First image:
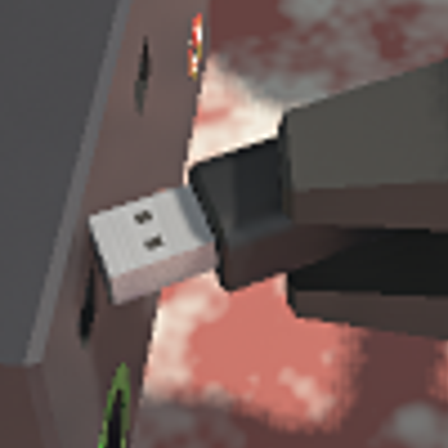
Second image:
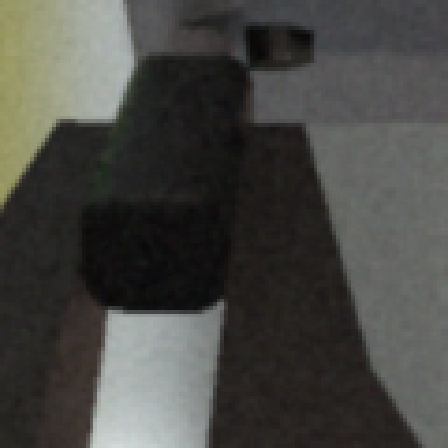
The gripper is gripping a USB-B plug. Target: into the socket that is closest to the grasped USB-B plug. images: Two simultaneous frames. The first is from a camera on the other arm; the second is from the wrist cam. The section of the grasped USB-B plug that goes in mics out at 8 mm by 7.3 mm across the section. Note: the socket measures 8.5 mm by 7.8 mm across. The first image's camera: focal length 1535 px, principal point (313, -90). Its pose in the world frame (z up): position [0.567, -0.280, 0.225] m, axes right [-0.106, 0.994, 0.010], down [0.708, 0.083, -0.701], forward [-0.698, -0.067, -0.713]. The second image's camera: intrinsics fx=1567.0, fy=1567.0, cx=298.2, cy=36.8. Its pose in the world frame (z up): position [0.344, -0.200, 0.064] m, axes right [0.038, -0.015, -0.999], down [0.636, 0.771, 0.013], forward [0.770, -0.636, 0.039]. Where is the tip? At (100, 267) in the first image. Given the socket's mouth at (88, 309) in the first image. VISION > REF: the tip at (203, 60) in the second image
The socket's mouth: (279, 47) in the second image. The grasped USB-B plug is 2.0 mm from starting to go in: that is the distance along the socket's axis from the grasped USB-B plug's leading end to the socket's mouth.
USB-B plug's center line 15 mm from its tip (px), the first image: (232, 221)
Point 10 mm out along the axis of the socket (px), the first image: (178, 318)
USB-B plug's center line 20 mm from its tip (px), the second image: (184, 136)
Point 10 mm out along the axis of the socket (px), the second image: (277, 118)
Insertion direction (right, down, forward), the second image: [0.01, -0.77, 0.64]
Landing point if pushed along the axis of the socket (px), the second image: (204, 46)
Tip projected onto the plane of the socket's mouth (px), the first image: (81, 265)

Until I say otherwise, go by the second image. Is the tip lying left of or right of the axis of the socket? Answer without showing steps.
Left

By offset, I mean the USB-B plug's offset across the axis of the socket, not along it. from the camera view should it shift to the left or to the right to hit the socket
to the right

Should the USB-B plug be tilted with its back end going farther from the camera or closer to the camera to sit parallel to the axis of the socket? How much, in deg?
28 degrees farther

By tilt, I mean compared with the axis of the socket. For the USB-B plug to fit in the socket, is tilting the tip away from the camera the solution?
No

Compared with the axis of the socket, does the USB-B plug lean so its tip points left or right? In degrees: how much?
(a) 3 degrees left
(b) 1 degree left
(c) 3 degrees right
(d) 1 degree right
c
